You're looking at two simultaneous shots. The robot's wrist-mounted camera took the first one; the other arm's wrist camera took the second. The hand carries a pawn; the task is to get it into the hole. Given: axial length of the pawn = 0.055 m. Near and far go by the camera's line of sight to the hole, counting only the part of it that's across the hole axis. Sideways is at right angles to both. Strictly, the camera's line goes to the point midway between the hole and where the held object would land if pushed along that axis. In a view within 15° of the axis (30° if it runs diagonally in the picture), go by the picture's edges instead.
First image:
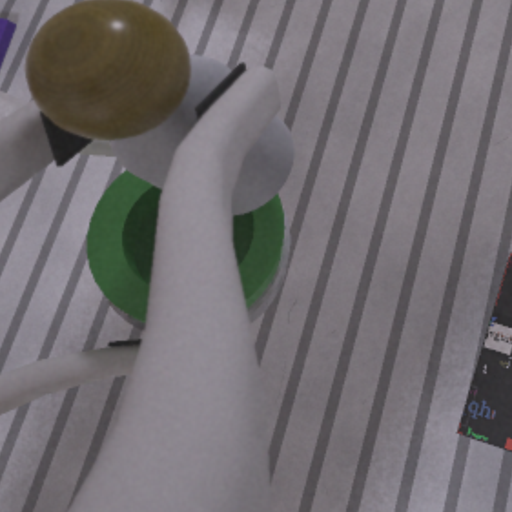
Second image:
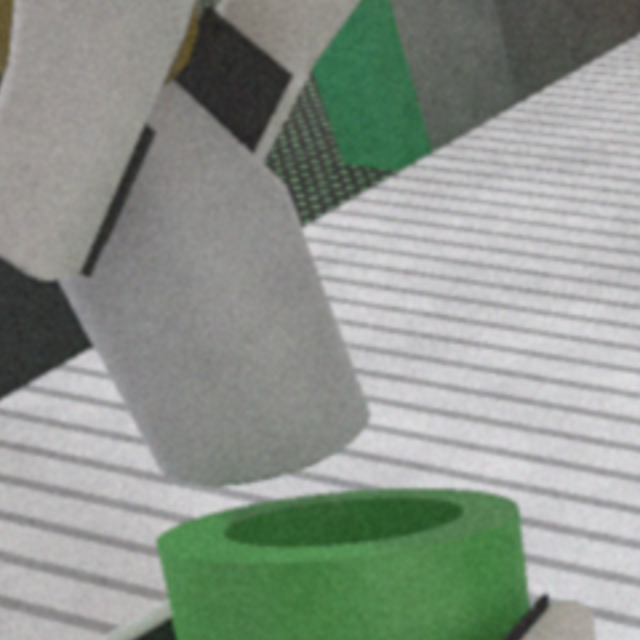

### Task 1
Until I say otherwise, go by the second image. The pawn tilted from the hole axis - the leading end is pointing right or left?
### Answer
right
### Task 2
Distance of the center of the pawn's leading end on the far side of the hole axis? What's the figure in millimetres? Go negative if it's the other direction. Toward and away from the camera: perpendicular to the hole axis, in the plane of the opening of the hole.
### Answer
13.4
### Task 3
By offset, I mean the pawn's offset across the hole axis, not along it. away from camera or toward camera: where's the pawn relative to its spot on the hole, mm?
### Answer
away from camera, 13.4 mm
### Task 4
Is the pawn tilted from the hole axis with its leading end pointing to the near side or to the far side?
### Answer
far side
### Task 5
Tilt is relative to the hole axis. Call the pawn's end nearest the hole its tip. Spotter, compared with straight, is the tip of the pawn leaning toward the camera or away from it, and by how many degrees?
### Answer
Away from the camera, 16.1°
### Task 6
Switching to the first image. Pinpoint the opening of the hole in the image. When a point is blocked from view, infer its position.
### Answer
(189,231)
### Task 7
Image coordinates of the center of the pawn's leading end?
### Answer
(238,160)
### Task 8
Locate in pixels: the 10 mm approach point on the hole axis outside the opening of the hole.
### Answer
(184,221)
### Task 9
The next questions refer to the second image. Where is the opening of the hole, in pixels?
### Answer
(348,520)
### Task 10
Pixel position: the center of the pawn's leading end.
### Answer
(268,437)
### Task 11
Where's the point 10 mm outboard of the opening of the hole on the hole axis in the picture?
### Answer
(333,427)
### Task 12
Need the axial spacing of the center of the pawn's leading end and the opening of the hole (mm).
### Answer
7.6
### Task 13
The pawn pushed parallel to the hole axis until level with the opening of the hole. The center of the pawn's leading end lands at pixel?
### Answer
(280,503)
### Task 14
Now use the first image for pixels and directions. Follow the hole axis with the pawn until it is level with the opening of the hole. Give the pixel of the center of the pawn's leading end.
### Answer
(239,169)
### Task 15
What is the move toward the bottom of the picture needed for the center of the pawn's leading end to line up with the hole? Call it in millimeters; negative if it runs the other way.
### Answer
13.0
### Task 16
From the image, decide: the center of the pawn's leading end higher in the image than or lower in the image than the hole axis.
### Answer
higher
